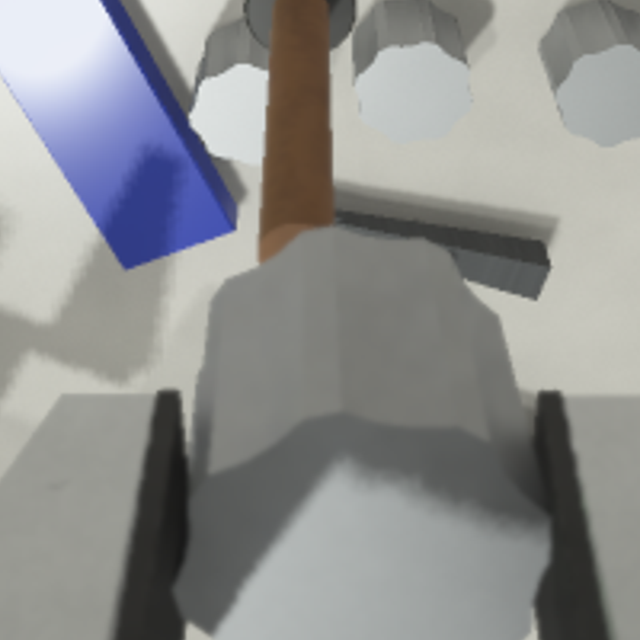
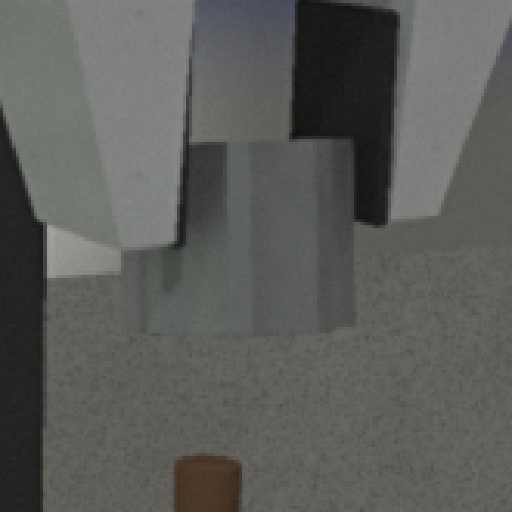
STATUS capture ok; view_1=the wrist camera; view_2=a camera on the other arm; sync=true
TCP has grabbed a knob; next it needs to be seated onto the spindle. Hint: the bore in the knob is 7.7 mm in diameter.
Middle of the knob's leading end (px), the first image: [350, 356]
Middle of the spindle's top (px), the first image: [296, 255]
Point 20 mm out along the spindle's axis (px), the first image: [293, 426]
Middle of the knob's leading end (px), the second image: [237, 327]
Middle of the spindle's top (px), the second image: [208, 462]
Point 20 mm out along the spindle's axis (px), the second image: [212, 283]
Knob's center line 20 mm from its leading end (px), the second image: [234, 146]
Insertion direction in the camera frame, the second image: [0.00, 0.99, 0.17]
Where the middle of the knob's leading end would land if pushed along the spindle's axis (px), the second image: [234, 455]
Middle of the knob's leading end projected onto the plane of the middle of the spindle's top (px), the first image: [345, 239]
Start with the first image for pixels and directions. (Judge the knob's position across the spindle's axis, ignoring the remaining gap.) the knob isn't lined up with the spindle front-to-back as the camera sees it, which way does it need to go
back, away from the camera
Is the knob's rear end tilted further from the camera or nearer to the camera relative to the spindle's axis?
Nearer
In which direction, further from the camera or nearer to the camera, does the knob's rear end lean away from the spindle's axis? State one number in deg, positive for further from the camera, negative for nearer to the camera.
-5.4
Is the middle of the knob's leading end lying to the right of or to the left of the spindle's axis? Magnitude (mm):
Right, 4.6 mm
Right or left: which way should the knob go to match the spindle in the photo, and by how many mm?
Left, 4.6 mm
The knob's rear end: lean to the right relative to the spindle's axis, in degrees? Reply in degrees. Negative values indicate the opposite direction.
0.8
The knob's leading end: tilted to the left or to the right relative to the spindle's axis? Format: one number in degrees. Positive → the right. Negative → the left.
-0.8
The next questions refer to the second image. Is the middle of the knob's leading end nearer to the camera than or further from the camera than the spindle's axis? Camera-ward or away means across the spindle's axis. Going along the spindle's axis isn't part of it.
Further
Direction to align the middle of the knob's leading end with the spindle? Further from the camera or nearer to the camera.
Nearer
